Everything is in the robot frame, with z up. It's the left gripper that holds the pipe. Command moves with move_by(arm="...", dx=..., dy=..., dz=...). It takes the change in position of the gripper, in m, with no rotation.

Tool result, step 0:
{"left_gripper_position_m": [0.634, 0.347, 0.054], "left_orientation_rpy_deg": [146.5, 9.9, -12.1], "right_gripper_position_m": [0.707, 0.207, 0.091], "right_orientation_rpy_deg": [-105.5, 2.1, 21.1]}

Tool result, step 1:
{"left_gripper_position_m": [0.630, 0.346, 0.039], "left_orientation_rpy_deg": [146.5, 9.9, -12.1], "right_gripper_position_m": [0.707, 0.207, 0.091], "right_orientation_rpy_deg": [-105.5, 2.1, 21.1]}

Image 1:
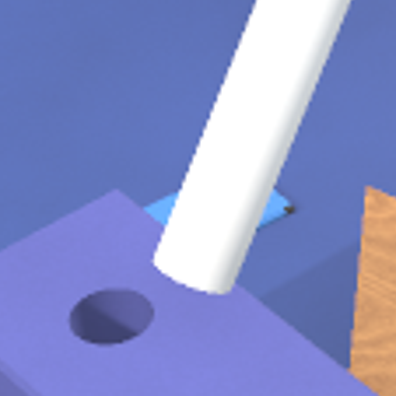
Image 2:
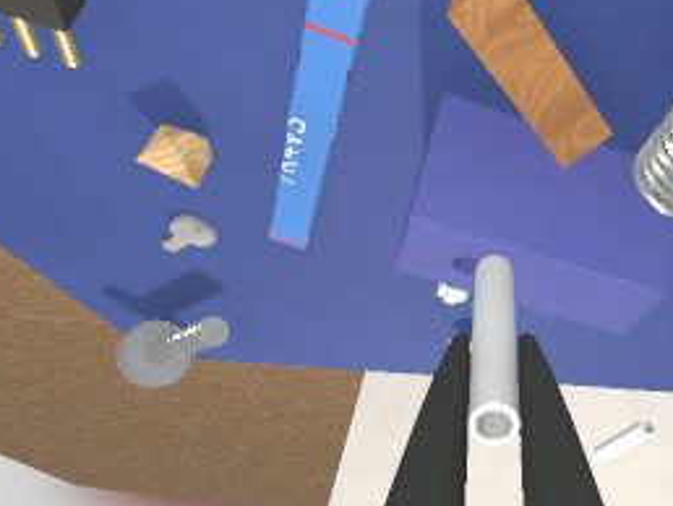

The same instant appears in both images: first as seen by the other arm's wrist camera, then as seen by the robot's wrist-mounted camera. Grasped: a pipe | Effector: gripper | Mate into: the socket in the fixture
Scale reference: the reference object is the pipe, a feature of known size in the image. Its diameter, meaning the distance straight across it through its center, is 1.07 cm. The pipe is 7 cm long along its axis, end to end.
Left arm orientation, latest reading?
[146.5, 9.9, -12.1]
